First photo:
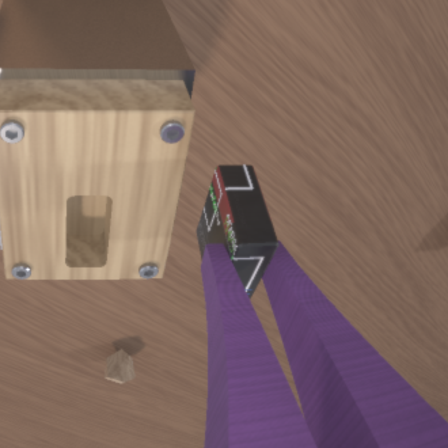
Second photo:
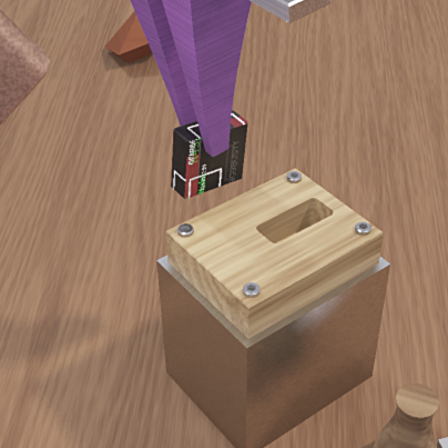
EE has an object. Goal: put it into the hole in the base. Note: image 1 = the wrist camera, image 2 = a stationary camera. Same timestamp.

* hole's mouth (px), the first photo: (87, 234)
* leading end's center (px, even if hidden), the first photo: (223, 200)
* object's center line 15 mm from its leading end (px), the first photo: (234, 241)
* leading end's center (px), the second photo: (206, 182)
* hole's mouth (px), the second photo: (295, 220)
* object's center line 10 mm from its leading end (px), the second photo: (208, 161)
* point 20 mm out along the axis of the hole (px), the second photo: (297, 178)
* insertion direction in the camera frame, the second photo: [0.01, 0.74, 0.67]
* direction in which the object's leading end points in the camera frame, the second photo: [-0.08, 0.77, 0.64]
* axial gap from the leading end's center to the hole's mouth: 1.5 mm
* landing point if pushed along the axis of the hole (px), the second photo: (206, 185)
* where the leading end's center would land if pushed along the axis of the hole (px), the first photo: (222, 196)
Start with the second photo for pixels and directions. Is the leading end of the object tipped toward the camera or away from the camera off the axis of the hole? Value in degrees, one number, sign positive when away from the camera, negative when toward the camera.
-3
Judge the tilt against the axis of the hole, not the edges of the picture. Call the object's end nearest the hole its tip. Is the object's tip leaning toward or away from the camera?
It's leaning toward the camera.
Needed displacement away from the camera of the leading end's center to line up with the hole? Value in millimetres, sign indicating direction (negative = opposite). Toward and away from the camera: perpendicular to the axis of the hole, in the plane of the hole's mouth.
-20.7
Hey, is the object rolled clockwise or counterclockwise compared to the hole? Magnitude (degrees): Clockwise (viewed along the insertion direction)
clockwise, 1 degree
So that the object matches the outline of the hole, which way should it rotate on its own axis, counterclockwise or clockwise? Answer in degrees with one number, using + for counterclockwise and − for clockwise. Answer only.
+1
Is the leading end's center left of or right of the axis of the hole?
left
